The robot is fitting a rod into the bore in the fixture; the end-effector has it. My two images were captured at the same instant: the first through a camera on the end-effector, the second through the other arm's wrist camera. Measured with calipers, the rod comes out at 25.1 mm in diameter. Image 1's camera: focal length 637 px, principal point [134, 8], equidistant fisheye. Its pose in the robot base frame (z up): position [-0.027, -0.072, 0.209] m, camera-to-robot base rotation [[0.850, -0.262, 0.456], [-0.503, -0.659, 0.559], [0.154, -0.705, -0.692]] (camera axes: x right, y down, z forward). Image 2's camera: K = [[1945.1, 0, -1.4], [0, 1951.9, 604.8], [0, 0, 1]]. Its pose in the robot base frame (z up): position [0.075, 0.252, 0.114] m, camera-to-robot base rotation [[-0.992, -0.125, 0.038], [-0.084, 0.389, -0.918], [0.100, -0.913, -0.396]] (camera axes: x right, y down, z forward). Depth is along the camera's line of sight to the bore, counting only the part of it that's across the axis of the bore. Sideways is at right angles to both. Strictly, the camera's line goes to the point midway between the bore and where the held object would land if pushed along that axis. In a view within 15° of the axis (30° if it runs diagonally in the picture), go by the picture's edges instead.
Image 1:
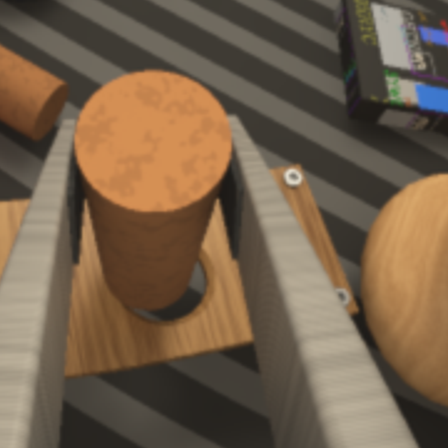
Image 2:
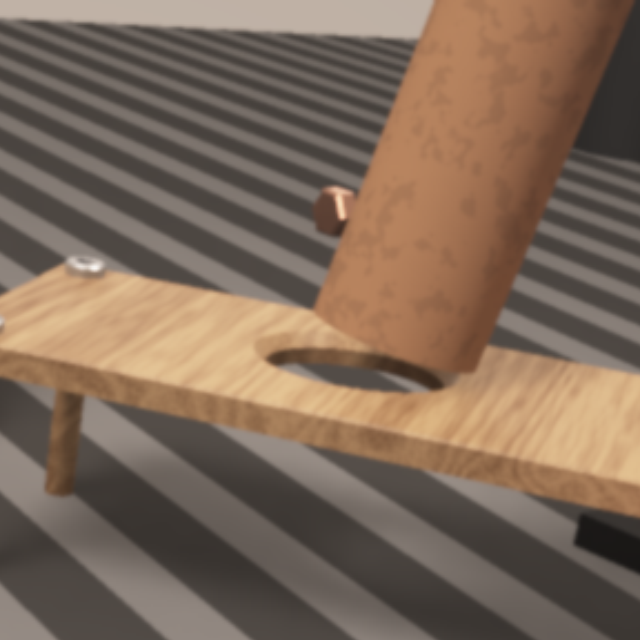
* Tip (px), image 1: [147, 267]
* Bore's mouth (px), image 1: [163, 275]
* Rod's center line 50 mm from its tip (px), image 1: [150, 209]
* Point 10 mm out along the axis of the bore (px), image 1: [170, 262]
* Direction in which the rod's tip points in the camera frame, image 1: [0.01, 0.61, 0.80]
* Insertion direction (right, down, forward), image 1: [-0.15, 0.71, 0.69]
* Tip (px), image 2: [394, 339]
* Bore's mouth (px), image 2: [356, 360]
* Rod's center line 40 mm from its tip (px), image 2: [504, 70]
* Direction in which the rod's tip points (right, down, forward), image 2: [-0.31, 0.88, 0.36]
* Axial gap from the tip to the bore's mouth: 4.7 mm
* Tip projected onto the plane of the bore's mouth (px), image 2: [388, 370]
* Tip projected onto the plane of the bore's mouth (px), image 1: [144, 273]

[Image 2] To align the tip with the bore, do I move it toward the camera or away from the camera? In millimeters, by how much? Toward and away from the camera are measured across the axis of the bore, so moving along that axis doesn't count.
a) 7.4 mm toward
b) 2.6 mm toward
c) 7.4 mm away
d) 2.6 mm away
d

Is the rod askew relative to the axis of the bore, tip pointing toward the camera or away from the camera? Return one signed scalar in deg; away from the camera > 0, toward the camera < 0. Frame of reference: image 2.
-4

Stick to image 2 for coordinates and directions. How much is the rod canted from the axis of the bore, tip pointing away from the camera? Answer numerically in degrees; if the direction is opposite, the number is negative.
-4

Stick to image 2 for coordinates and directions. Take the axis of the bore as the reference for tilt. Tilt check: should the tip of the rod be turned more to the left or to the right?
right

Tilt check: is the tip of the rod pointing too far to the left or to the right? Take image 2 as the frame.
left

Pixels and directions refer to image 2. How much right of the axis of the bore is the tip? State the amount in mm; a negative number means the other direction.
+4.9

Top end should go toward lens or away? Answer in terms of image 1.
away
